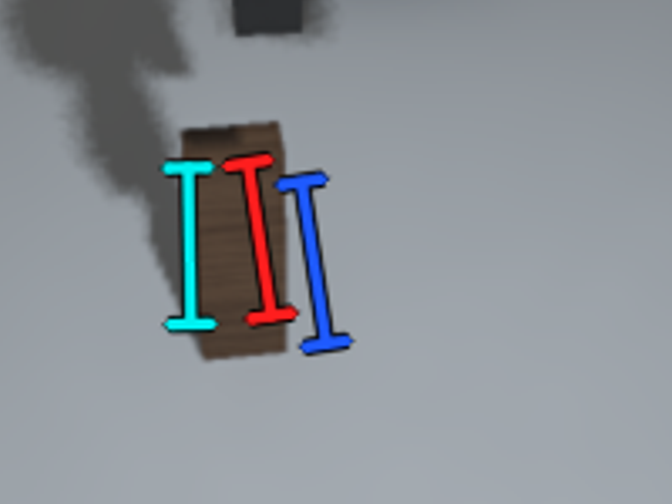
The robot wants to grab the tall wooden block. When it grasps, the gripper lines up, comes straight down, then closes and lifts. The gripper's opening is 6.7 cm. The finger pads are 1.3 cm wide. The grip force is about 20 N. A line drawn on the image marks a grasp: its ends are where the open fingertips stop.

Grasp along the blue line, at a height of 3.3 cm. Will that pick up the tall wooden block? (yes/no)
no
